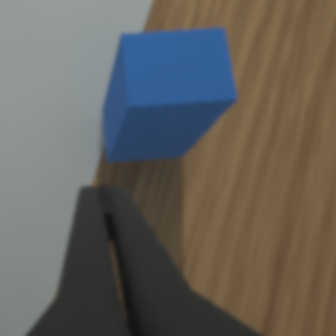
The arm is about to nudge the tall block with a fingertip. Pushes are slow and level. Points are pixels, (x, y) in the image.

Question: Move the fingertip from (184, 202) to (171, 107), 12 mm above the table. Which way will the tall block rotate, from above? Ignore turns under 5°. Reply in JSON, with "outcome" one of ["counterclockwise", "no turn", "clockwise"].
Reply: {"outcome": "counterclockwise"}
